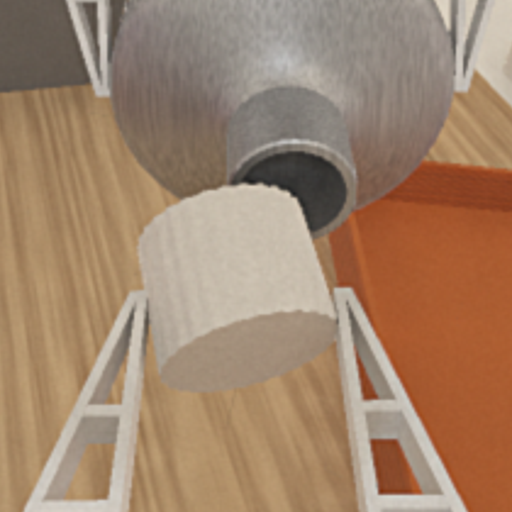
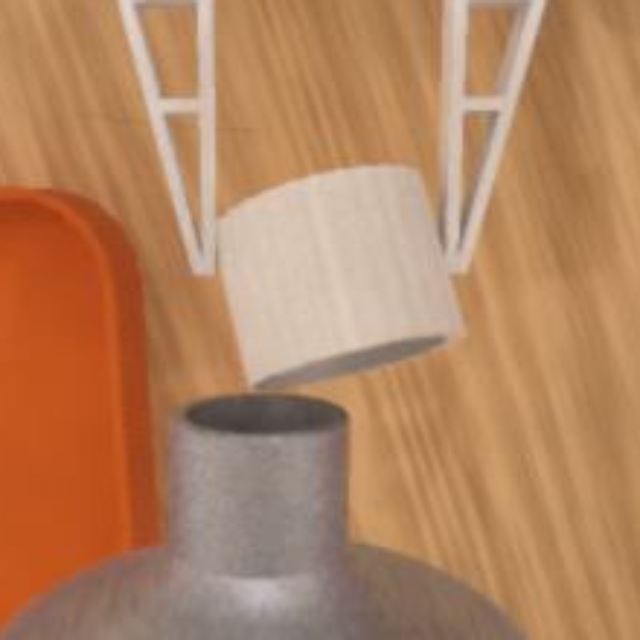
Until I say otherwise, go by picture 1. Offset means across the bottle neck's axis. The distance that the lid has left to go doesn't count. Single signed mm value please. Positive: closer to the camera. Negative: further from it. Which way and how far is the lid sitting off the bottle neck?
-2
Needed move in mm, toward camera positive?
2 mm
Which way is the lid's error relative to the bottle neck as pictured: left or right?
Left
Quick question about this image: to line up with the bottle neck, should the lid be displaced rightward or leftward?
It should be displaced rightward.
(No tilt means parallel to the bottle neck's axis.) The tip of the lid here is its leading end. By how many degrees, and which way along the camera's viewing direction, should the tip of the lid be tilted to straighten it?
20.1° away from the camera
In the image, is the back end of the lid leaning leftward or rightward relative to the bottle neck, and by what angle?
Rightward, 12.6°
